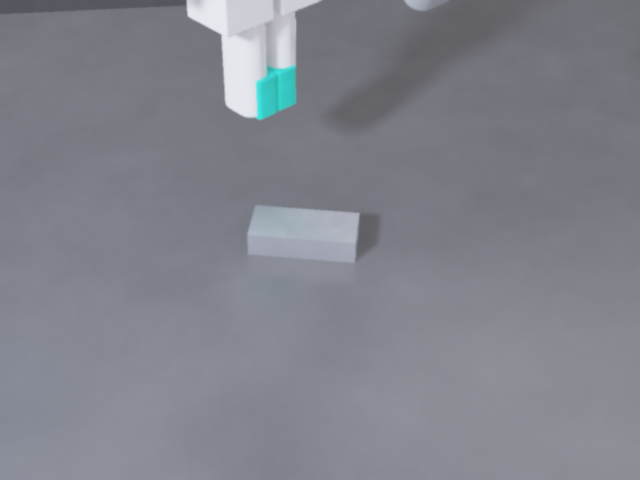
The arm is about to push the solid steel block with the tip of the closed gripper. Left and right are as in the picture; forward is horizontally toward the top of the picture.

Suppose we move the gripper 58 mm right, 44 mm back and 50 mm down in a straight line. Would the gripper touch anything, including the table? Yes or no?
Yes
